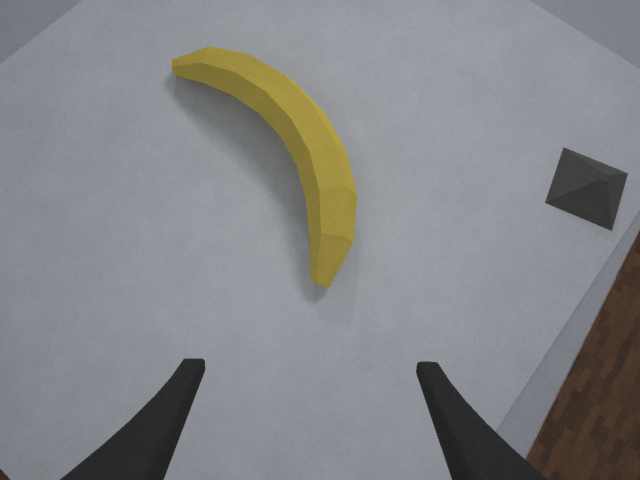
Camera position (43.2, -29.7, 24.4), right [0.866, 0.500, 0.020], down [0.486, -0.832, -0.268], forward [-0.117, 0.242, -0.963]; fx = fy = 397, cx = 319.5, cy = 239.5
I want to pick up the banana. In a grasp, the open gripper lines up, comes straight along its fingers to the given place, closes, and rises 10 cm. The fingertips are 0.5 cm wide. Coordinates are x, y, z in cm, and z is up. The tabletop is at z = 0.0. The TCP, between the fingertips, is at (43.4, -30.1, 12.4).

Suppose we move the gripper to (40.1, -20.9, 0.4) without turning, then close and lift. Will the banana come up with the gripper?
Yes

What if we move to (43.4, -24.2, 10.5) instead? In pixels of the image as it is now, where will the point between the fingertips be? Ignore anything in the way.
(391, 219)

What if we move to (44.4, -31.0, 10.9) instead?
(321, 404)

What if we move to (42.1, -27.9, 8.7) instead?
(309, 293)

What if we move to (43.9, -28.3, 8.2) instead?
(343, 326)

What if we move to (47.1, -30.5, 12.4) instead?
(419, 450)

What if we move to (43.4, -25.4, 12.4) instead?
(385, 231)

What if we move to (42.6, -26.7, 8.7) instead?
(335, 276)

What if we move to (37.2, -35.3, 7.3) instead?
(109, 400)
